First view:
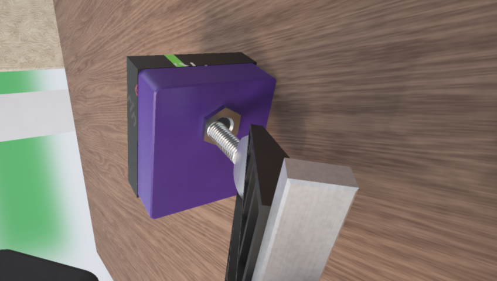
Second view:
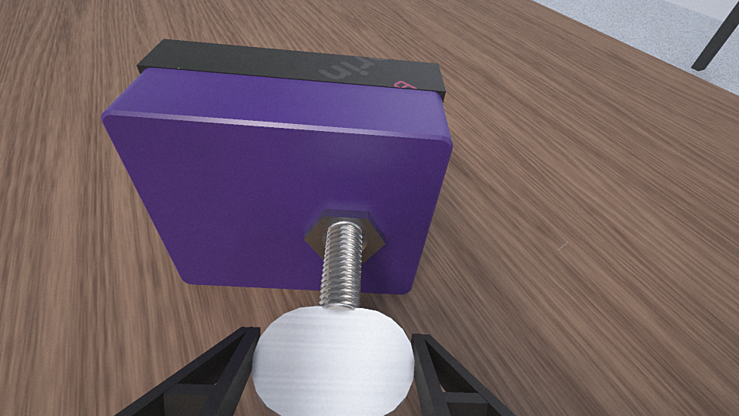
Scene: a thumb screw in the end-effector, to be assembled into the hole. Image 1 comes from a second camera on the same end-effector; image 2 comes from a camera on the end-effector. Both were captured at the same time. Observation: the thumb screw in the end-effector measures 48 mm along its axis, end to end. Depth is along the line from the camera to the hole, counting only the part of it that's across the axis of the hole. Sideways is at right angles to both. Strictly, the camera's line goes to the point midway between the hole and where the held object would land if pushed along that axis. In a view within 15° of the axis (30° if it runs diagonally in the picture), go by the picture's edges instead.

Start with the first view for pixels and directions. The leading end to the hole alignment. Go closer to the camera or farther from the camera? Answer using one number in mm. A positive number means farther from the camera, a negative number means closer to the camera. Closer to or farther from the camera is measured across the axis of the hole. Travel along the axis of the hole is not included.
3.0
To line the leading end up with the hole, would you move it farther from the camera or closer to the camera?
Farther
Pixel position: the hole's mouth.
(222, 127)
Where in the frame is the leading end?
(215, 129)
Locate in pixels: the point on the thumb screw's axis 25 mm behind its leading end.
(240, 155)
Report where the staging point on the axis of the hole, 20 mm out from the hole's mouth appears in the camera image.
(243, 148)
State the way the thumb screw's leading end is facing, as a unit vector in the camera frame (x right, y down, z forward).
[-0.54, -0.51, 0.67]
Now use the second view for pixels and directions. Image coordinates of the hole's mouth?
(344, 241)
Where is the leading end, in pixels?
(344, 232)
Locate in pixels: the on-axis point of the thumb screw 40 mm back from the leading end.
(333, 380)
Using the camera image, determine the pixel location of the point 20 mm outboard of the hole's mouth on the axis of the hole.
(340, 303)
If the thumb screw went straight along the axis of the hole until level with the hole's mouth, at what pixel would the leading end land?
(345, 231)
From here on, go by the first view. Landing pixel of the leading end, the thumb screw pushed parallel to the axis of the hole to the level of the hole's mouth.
(215, 129)
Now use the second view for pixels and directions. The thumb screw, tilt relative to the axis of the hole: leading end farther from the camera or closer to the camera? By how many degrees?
0°
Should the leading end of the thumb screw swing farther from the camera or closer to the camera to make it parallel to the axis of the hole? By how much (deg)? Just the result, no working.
0°
